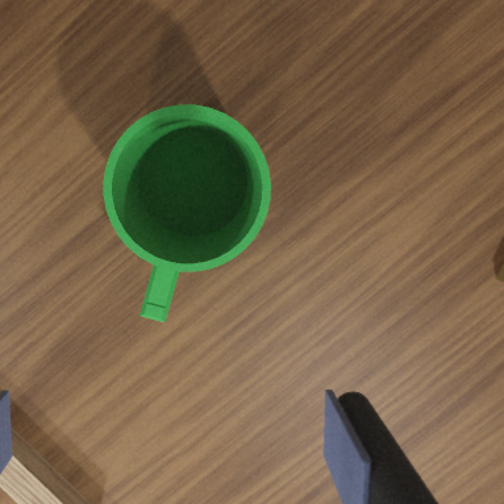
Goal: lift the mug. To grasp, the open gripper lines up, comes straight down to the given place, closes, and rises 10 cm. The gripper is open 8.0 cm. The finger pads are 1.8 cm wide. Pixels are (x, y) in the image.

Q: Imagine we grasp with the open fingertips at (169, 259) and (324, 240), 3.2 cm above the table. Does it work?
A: No.
